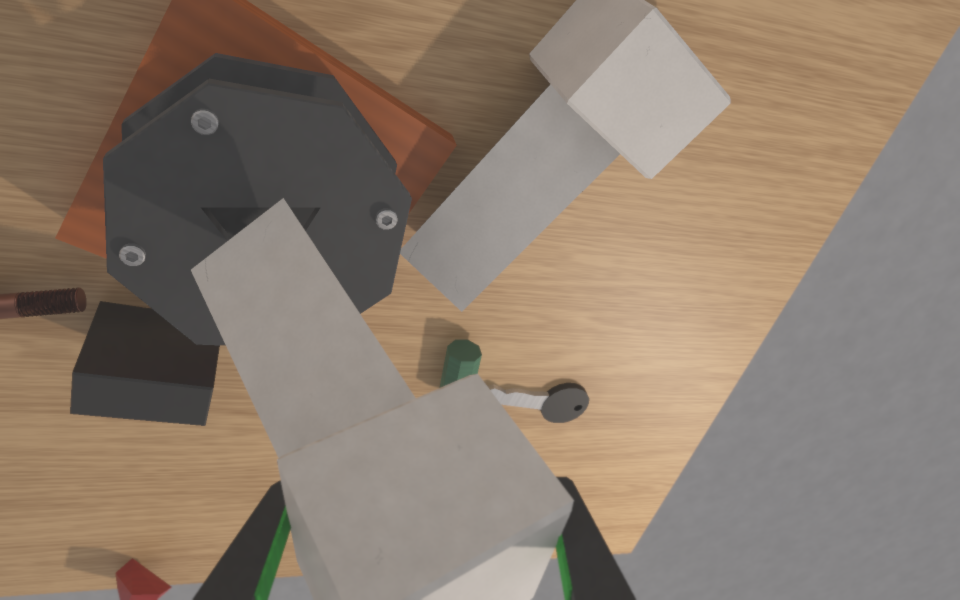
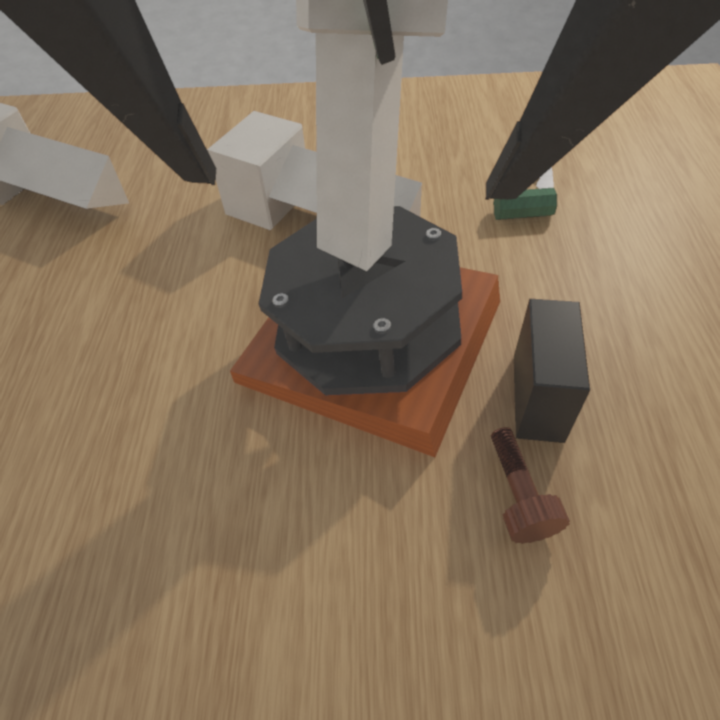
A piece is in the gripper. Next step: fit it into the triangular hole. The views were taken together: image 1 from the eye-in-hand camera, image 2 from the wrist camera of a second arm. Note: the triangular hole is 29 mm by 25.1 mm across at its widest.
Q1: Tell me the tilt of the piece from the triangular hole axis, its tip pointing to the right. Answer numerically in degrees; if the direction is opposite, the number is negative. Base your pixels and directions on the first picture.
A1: -19.5

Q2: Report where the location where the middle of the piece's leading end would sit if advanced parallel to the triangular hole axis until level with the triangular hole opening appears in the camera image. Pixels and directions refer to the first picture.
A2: (257, 236)

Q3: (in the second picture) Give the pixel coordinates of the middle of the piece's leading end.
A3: (358, 254)

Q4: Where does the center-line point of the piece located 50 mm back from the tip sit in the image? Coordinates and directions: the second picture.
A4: (363, 102)

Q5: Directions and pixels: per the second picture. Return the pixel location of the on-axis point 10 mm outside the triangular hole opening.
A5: (357, 247)

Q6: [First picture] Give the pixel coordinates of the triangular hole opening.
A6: (263, 236)

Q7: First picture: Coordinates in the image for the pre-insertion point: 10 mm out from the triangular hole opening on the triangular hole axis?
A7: (263, 255)

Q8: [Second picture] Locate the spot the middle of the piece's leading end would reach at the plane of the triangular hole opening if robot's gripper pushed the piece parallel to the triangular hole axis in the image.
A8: (361, 270)

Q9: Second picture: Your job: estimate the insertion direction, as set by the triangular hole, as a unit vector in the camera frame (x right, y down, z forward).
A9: [0.12, 0.63, 0.77]

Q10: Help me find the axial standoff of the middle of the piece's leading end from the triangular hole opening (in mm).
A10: 8 mm

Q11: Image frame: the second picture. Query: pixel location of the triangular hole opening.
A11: (361, 268)

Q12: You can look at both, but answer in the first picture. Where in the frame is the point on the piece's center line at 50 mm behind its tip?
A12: (340, 395)

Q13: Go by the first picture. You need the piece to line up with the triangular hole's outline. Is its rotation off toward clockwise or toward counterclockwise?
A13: It's off toward counterclockwise.

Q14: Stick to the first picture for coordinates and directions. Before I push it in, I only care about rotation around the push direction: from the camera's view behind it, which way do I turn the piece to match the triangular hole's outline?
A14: Clockwise

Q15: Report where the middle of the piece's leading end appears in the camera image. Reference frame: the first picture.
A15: (257, 251)

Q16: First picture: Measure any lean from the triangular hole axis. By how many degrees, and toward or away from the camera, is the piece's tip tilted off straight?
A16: 9.6 degrees, toward the camera.

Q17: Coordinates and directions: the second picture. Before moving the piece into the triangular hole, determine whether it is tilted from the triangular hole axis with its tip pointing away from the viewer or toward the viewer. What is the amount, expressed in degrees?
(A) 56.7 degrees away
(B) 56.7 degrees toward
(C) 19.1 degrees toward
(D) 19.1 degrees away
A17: C
